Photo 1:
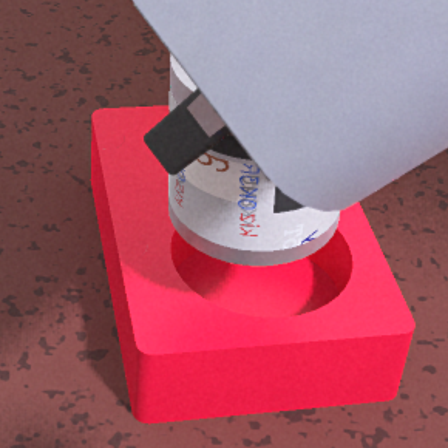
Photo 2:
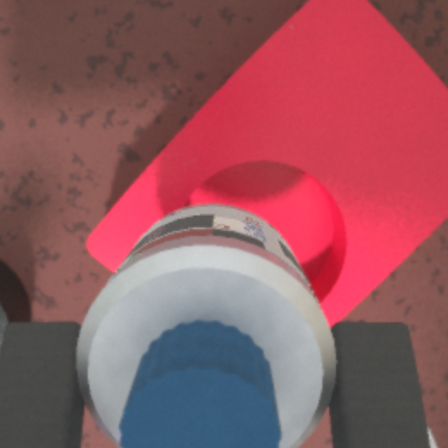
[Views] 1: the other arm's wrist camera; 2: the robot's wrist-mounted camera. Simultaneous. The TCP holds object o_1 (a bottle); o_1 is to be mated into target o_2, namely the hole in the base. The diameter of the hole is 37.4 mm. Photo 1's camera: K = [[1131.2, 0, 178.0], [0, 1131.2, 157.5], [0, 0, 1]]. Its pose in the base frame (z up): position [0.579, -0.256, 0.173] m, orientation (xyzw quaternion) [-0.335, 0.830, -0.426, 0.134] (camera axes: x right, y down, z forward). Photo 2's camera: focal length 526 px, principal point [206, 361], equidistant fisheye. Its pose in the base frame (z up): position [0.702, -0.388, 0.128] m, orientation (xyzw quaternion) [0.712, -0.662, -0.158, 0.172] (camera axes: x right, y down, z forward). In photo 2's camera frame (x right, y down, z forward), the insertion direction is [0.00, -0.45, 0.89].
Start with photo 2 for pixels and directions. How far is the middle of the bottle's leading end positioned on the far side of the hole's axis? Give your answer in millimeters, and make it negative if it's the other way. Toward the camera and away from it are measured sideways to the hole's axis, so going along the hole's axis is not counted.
0.7
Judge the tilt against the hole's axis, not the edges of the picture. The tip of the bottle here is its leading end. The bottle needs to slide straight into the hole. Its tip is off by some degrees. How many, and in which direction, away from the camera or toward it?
2 degrees, away from the camera.
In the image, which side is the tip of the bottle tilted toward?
Right
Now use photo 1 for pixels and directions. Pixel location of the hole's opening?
[261, 252]
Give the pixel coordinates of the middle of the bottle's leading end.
[253, 215]
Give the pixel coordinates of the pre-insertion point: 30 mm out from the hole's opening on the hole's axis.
[278, 133]
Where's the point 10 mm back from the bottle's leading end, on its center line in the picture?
[256, 173]
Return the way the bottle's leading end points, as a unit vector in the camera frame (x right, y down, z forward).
[-0.02, 0.79, 0.61]
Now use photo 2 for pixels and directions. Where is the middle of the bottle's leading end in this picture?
[212, 288]
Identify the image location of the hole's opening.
[261, 247]
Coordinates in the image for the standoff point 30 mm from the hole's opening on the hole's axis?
[280, 295]
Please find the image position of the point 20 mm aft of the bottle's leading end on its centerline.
[209, 329]
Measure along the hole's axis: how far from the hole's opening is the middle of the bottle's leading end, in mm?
18.2 mm
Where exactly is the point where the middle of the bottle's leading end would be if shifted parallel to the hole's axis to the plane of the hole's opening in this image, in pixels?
[211, 261]
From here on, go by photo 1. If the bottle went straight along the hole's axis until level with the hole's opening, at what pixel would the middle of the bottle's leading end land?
[243, 286]
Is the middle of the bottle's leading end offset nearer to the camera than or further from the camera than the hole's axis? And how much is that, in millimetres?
10.8 mm nearer
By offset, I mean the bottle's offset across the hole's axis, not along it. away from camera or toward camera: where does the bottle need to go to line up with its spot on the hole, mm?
away from camera, 10.8 mm
